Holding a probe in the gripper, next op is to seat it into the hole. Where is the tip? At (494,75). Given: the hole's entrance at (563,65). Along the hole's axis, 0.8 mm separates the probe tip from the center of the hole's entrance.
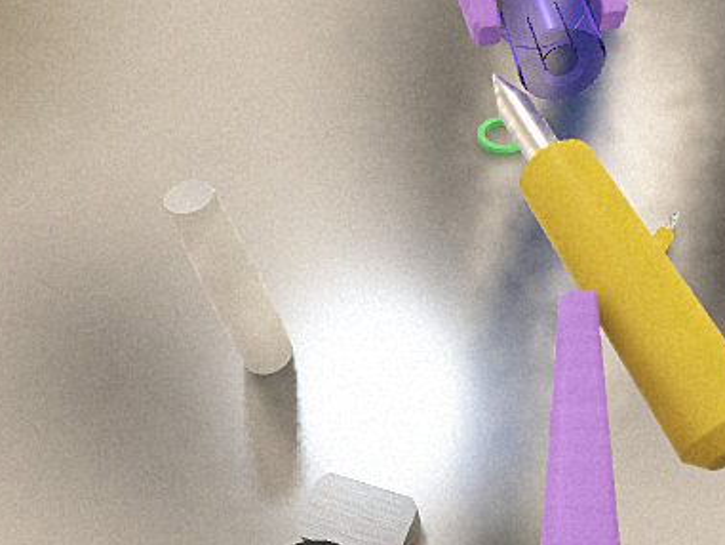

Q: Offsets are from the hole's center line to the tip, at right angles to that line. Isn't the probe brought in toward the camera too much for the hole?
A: Yes

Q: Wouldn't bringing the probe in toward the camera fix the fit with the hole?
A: No

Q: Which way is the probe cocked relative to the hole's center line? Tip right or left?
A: Left

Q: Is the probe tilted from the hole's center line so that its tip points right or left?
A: Left

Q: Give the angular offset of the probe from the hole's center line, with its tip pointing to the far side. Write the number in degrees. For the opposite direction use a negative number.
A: -4

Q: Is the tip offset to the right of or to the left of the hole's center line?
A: Left

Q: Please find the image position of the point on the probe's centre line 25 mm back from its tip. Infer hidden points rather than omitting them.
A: (569,191)

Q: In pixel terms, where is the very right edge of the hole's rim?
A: (579,59)

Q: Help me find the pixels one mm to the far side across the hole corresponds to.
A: 5.3

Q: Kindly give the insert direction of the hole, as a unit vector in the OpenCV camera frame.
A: [-0.20, -0.80, 0.57]

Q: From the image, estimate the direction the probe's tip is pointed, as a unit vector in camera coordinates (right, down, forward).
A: [-0.40, -0.75, 0.53]

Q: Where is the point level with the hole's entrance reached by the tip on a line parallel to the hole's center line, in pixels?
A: (493,72)

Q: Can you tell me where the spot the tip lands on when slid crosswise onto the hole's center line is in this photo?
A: (564,69)

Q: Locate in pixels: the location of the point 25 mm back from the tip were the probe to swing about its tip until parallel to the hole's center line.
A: (530,200)

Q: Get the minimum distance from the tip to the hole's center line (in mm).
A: 10.6
